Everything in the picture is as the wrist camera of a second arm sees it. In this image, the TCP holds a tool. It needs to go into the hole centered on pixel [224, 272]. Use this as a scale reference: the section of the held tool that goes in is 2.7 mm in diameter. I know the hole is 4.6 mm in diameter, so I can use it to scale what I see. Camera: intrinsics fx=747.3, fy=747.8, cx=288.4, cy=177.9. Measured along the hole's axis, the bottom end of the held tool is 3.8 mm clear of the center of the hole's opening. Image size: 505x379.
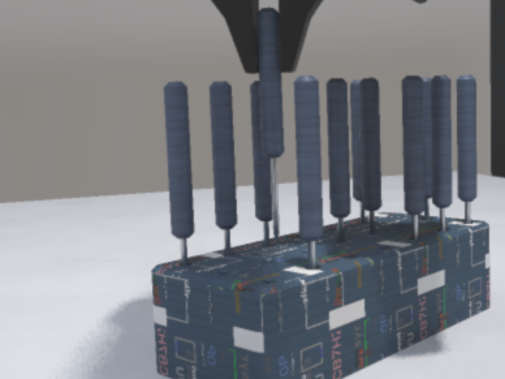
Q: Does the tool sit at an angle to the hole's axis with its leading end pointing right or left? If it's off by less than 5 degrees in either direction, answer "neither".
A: neither
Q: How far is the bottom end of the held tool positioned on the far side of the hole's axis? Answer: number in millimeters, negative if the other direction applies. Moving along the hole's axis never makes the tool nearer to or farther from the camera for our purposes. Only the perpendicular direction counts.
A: +33.9
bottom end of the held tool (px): (276, 242)
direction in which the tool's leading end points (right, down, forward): [0.04, 0.99, 0.11]
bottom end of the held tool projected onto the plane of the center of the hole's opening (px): (277, 251)
